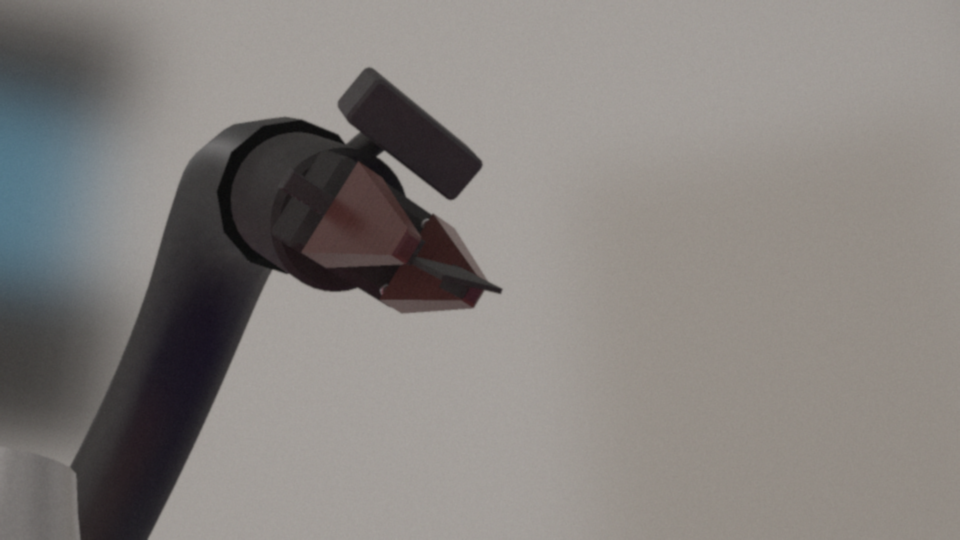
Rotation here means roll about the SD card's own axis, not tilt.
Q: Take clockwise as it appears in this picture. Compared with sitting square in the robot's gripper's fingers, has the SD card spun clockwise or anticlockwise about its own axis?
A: Anticlockwise
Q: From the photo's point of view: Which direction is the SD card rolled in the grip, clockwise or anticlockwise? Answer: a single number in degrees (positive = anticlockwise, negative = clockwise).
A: 17
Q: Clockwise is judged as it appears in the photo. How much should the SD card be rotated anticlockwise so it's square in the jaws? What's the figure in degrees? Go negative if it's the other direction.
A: -17
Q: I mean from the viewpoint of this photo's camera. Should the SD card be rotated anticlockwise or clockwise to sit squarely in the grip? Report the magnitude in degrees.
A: 17° clockwise
